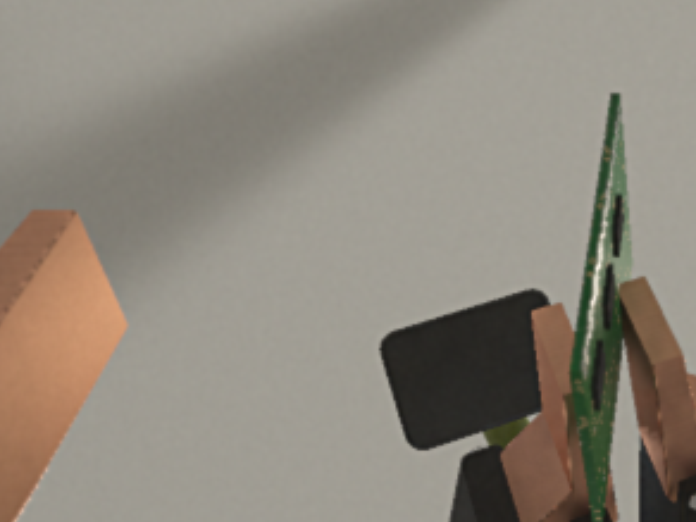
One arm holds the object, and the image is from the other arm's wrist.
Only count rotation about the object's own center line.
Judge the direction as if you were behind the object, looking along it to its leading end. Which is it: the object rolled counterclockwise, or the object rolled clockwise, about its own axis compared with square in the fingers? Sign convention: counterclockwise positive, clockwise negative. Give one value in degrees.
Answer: 24

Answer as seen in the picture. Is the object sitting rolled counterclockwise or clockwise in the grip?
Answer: Clockwise
